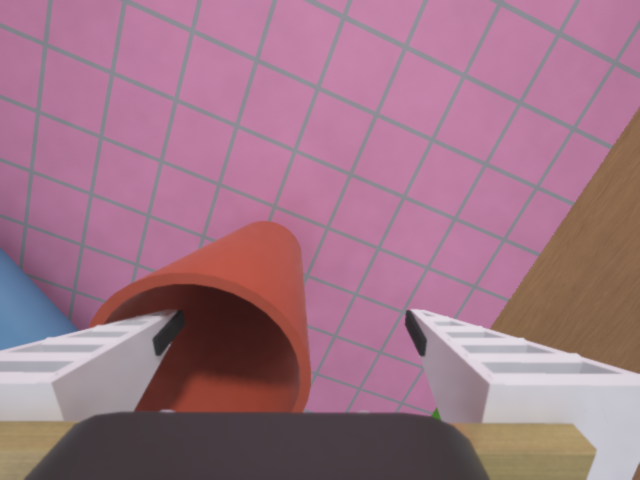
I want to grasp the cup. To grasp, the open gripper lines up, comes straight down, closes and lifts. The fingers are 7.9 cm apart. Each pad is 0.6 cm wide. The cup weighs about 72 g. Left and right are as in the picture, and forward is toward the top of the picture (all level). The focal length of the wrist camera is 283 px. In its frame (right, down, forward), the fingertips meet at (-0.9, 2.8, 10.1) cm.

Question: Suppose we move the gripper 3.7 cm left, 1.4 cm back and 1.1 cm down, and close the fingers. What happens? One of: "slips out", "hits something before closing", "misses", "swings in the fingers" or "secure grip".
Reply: hits something before closing

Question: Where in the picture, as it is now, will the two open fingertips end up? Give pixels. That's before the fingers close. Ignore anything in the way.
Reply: (111, 331) and (304, 331)

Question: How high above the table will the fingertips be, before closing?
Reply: 8.7 cm

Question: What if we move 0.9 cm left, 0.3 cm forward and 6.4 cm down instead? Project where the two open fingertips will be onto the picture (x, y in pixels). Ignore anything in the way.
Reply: (220, 251) and (358, 250)

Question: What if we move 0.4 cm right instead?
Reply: (195, 317) and (415, 317)

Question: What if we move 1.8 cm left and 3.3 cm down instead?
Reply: (179, 278) and (347, 278)
